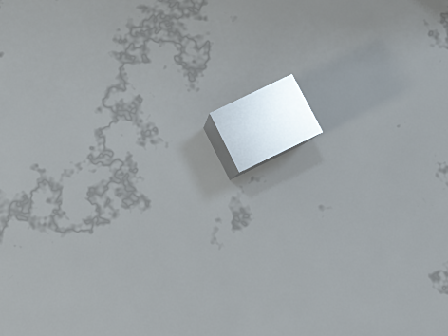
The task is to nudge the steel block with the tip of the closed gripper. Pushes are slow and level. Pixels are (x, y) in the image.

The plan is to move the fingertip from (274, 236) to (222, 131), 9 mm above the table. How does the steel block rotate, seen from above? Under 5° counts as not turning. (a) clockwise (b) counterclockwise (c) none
a
